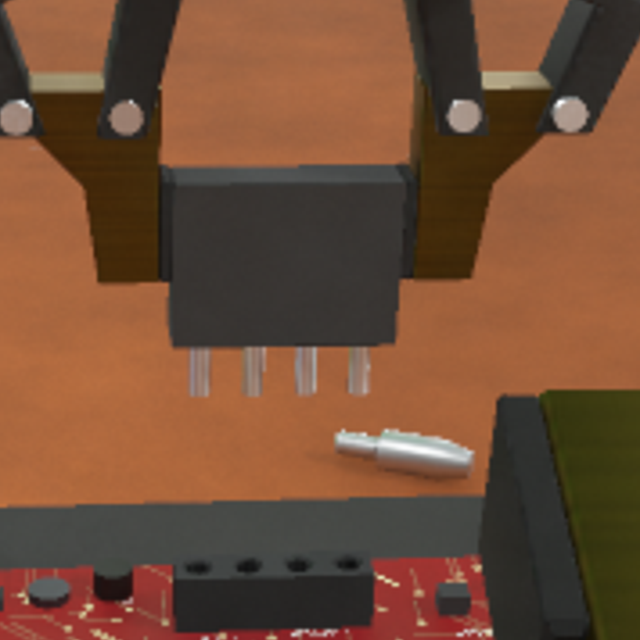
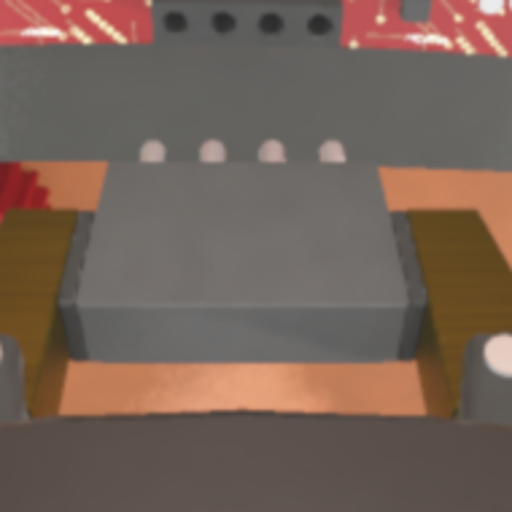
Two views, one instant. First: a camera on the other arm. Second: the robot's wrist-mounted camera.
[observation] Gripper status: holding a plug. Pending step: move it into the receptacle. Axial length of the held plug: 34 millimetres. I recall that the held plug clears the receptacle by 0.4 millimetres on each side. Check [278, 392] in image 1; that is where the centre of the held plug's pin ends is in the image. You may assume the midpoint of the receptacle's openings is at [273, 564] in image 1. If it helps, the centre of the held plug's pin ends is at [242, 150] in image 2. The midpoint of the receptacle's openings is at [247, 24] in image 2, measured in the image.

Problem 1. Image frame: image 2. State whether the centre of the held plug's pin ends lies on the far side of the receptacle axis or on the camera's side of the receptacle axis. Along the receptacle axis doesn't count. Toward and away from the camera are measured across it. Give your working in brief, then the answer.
Image 2: leading end at [242, 150], receptacle at [247, 24]
Image 1: leading end at [278, 392], receptacle at [273, 564]
Let g be the gap along the axis, d the offset away from image 2's camera, and s the offset to the right in image 2
s ≈ -0.2 mm
In image 2 it looks 16.8 mm out along the axis: 0.45 g + 0.89 d = 16.8
In image 1 it looks 26.1 mm out along the axis: 0.86 g - 0.51 d + 0.05 s = 26.1
Solving: g = 32.0 mm, d = 2.7 mm
So: Far side

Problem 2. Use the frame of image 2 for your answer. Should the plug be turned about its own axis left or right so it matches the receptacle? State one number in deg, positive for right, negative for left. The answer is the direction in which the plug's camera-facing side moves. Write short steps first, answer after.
Across its leading end, its midline runs from [143, 150] to [341, 150]
Matched to the receptacle, that would run from [143, 149] to [341, 151]
So it's rolled about 1° left
So: 1

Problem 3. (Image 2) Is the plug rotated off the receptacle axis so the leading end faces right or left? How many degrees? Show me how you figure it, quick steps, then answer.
Leading end at [242, 150]
30 mm back along its center line: [242, 308]
If it were straight, that would be at [237, 316]
The difference has a component of 4.3 px right
At about 9.5 px/mm, that's 4.3 / 9.5 = 0.5 mm
Its back end leans asin(0.5 / 30) = 1° that way, so its leading end points left
So: Left, 1°

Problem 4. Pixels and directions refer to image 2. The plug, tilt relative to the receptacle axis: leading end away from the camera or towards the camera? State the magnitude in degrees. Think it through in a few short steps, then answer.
Leading end at [242, 150]
30 mm back along its center line: [242, 308]
If it were straight, that would be at [237, 316]
The difference has a component of 8.0 px towards the camera
At about 6.41 px/mm, that's 8.0 / 6.41 = 1.2 mm
Its back end leans asin(1.2 / 30) = 2° that way, so its leading end points away from the camera
So: Away, 2°

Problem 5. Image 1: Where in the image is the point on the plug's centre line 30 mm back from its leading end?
[285, 201]

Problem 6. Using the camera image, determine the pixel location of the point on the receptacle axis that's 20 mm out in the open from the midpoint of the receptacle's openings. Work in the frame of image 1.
[276, 453]

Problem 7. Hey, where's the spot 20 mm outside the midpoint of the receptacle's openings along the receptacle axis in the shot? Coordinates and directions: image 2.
[245, 86]

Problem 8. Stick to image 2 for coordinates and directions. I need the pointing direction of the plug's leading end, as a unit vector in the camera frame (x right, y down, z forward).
[0.00, -0.64, 0.77]

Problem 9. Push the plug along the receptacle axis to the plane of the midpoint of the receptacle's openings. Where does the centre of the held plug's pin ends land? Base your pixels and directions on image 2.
[245, 39]

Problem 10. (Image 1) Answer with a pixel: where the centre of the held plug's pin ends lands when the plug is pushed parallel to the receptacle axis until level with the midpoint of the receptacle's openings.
[273, 573]

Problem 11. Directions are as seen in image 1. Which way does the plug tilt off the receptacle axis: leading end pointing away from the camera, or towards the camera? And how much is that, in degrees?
Towards, 2°

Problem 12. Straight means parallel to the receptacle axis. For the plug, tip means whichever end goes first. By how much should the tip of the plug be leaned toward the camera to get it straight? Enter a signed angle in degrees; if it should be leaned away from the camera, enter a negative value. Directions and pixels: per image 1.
-2°
